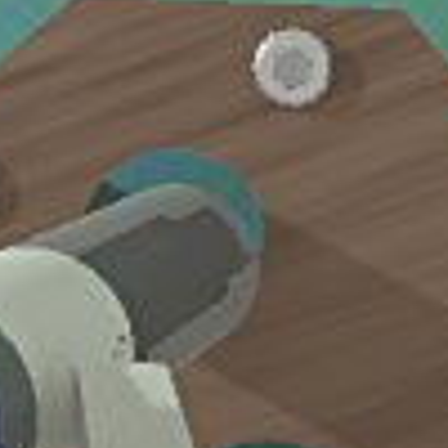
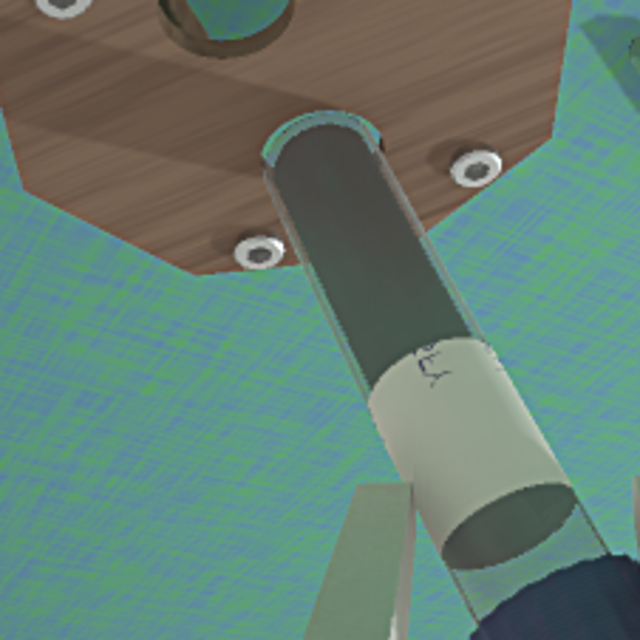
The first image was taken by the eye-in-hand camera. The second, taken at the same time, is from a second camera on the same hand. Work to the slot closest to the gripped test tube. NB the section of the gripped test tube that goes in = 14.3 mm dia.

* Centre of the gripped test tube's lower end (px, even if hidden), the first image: [180, 265]
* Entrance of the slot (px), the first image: [171, 237]
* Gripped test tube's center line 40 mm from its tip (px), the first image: [13, 361]
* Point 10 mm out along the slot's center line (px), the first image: [164, 254]
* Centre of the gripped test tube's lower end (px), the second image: [315, 154]
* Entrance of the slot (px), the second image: [323, 156]
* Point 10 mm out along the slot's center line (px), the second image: [333, 216]
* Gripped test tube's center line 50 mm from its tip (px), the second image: [487, 486]
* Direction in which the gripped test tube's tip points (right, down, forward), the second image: [-0.45, -0.63, 0.63]
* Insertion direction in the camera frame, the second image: [-0.25, -0.69, 0.68]
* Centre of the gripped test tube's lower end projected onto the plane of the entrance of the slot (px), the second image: [314, 145]
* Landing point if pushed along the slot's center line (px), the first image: [181, 262]

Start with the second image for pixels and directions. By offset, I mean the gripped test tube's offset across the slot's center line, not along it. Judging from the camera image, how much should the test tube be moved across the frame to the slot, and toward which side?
0.8 mm toward the right

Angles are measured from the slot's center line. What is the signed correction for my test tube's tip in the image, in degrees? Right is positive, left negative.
12°

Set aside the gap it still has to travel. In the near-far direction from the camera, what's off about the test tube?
It's too near the camera.

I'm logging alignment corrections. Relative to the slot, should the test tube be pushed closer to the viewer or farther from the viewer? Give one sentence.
It should be pushed farther from the viewer.

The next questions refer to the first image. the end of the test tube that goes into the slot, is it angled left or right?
right
